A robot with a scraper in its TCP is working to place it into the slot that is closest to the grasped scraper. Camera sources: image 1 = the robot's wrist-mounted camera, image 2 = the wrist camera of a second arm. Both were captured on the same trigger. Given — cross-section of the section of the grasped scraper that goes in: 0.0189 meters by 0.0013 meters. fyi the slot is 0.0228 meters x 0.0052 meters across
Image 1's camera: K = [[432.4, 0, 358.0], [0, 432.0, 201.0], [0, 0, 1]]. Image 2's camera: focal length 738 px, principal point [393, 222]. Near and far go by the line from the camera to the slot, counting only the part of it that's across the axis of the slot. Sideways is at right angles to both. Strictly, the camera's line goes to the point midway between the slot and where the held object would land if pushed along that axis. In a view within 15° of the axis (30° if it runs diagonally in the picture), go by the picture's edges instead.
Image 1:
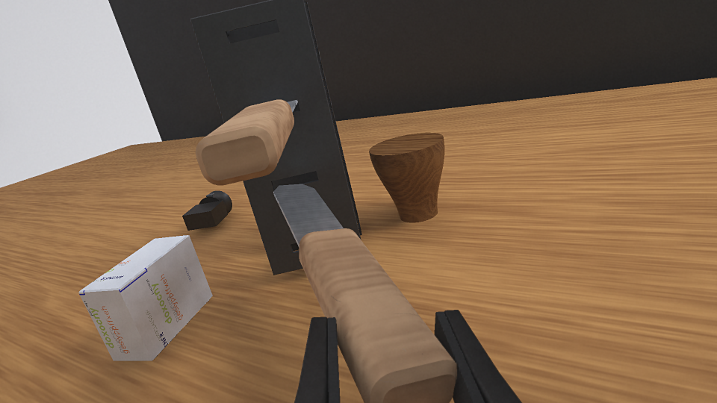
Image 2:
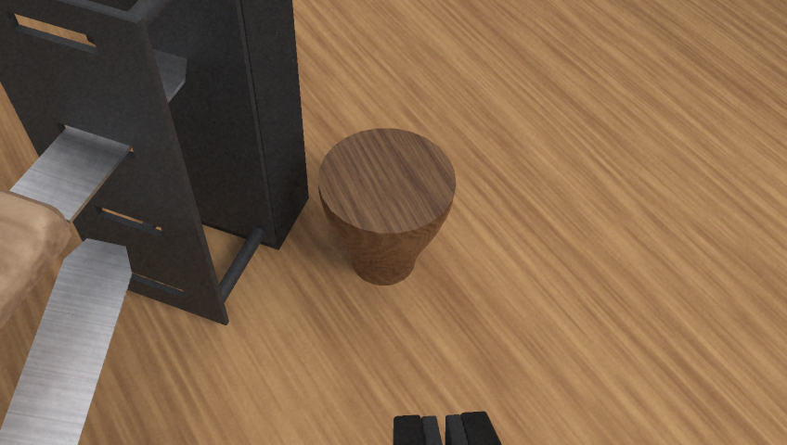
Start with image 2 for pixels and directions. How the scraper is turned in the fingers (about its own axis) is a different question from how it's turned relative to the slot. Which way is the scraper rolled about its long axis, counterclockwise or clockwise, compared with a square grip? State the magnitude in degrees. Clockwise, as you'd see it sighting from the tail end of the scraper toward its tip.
3° clockwise
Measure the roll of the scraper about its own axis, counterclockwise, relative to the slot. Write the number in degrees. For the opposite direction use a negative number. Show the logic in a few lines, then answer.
Across its tip, its midline runs from [87, 238] to [125, 246]
Matched to the slot, that would run from [88, 240] to [125, 244]
So it's rolled about 15° clockwise
Final answer: -15
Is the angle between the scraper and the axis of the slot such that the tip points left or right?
left
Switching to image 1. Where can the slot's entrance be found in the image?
[295, 181]
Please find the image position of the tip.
[290, 185]
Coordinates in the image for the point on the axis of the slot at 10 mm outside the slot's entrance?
[293, 187]
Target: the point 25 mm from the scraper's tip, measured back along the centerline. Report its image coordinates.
[302, 205]
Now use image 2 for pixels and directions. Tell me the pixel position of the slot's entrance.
[129, 221]
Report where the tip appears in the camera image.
[106, 242]
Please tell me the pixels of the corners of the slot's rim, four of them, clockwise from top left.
[94, 204], [160, 227], [164, 238], [98, 215]
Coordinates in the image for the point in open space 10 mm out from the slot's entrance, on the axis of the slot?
[110, 246]
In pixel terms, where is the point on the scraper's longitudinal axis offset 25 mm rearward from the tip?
[79, 321]
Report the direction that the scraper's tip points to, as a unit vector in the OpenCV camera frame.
[0.10, -0.86, 0.50]
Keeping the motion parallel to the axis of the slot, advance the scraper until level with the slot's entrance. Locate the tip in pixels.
[125, 218]
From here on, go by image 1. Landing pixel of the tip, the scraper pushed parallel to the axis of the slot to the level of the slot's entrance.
[292, 179]
